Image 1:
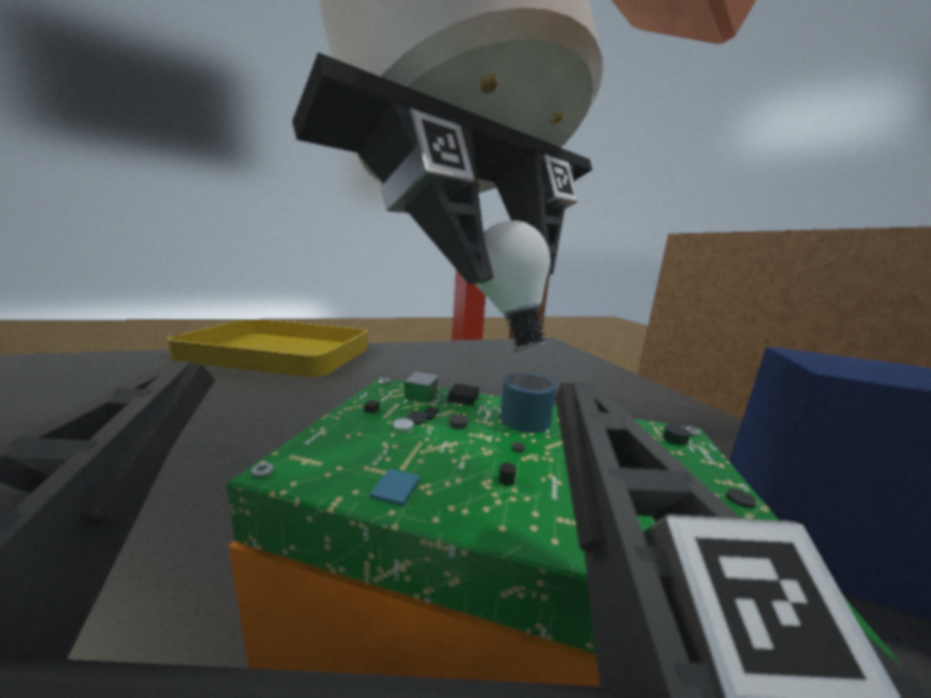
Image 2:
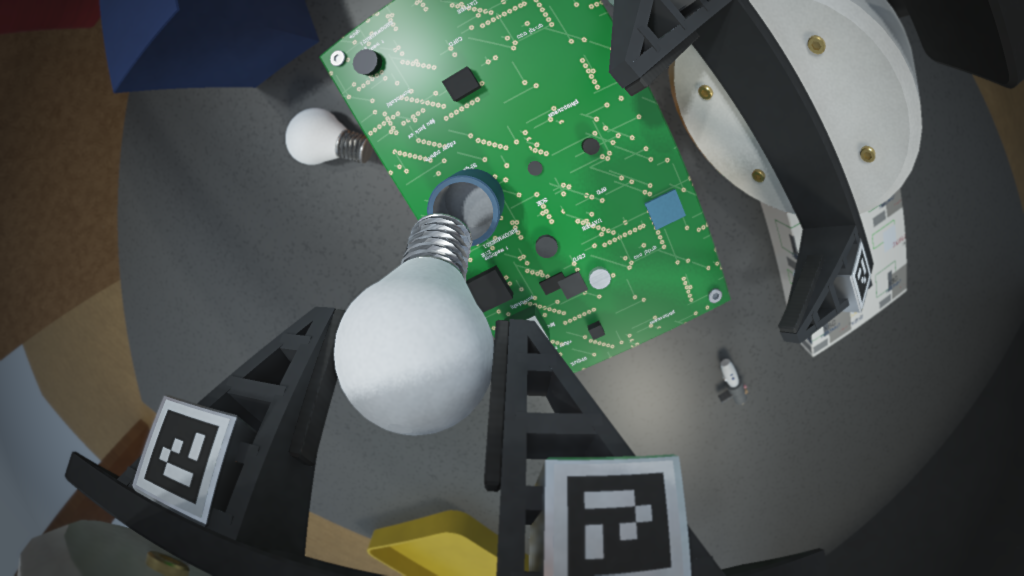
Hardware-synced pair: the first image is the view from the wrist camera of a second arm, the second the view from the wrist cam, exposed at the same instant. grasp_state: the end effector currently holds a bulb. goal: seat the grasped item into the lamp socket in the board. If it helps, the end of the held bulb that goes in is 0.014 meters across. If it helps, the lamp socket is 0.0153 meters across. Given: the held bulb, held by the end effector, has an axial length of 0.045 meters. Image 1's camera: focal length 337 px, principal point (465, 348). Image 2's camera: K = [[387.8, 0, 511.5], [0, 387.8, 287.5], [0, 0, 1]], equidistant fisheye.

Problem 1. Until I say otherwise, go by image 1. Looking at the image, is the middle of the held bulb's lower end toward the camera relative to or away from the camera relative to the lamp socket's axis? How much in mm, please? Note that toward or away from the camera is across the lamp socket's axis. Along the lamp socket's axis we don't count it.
Away, 3.7 mm

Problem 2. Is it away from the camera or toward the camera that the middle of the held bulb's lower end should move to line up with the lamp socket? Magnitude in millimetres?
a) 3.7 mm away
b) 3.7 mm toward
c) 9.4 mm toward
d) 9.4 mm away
b

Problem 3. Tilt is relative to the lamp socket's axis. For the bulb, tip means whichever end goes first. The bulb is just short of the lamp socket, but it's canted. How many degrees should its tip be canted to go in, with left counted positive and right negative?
+21°

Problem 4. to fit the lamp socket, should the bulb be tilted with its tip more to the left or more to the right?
left

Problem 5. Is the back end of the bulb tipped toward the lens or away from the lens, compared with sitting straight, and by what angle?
Away from the lens, 12°

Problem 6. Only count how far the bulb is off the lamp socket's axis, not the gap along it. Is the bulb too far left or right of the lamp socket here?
left

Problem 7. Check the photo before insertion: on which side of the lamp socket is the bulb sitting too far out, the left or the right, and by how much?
The left, 1.0 mm
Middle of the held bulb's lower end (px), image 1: (531, 347)
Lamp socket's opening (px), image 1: (529, 381)
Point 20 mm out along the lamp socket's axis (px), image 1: (536, 325)
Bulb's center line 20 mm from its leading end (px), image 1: (516, 292)
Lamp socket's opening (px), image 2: (462, 212)
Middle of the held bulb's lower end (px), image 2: (442, 236)
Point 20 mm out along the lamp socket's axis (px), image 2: (444, 234)
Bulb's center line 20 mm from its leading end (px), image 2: (425, 306)
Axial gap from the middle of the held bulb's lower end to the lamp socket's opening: 11.5 mm
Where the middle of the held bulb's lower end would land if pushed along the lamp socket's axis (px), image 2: (452, 223)
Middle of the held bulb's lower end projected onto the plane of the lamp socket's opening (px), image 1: (527, 377)

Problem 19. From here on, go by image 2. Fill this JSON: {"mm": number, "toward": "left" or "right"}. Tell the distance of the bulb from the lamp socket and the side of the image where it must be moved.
{"mm": 2.7, "toward": "right"}

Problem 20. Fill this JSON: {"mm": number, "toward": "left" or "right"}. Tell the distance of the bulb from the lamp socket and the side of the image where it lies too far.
{"mm": 2.7, "toward": "left"}
